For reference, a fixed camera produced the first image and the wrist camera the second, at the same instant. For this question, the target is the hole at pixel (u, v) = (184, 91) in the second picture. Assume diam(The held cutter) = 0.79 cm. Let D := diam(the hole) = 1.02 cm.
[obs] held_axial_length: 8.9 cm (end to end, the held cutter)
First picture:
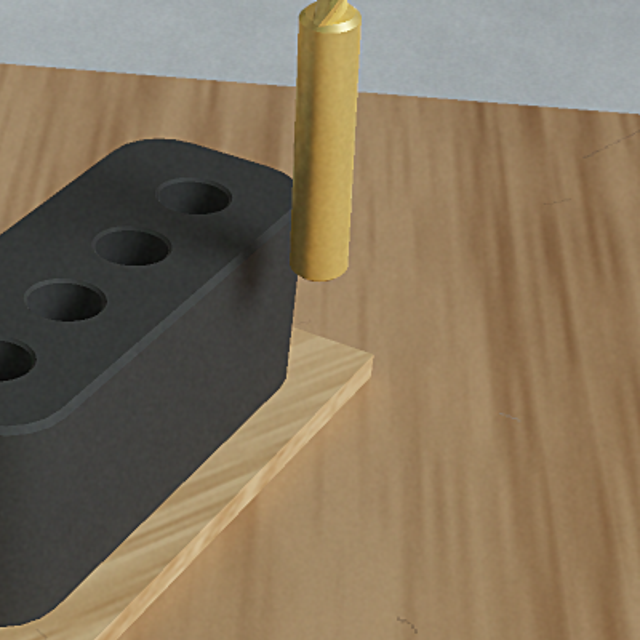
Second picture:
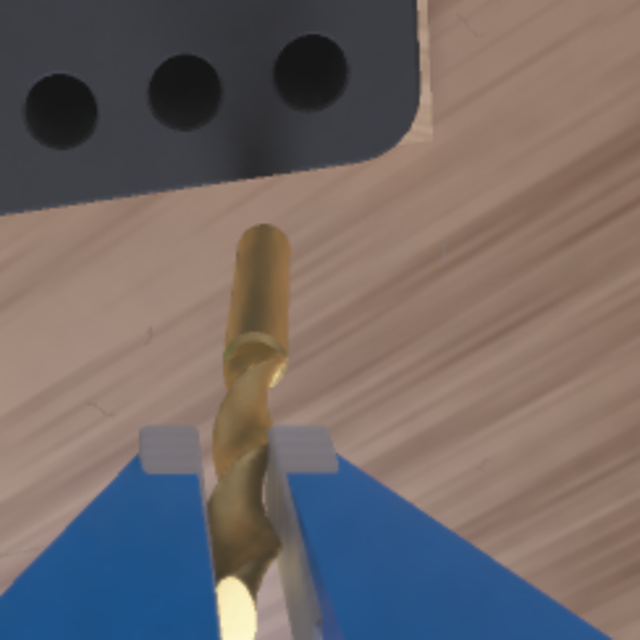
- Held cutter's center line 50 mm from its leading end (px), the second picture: (251, 404)
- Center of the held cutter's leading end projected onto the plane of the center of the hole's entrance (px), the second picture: (263, 246)
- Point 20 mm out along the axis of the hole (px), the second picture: (190, 129)
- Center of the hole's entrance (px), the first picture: (131, 245)
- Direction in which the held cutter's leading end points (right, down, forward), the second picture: [0.12, -0.46, 0.88]
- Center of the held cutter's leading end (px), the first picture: (318, 268)
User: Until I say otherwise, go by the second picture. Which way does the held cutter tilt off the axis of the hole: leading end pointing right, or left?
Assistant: Right
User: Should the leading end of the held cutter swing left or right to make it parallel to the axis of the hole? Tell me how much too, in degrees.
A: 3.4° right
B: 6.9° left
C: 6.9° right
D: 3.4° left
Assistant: B
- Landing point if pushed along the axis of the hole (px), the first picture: (318, 271)
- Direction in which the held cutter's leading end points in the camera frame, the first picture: [0.06, 0.78, 0.62]
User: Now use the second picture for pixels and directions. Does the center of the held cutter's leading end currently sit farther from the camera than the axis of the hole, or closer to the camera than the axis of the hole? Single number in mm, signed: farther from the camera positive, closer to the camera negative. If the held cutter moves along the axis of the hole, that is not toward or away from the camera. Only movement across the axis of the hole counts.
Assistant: +25.1
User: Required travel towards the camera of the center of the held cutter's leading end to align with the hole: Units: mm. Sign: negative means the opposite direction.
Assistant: +25.1
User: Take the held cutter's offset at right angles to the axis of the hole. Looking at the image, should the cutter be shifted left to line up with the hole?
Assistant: Yes
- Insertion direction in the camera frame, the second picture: [0.00, -0.46, 0.89]
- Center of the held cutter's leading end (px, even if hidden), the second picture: (264, 247)
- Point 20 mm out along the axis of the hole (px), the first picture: (140, 116)
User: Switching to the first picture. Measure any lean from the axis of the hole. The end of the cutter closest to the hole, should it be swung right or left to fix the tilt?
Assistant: It should be swung left.
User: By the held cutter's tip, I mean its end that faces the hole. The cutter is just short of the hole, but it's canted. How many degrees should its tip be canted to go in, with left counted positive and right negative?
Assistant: +3.6°
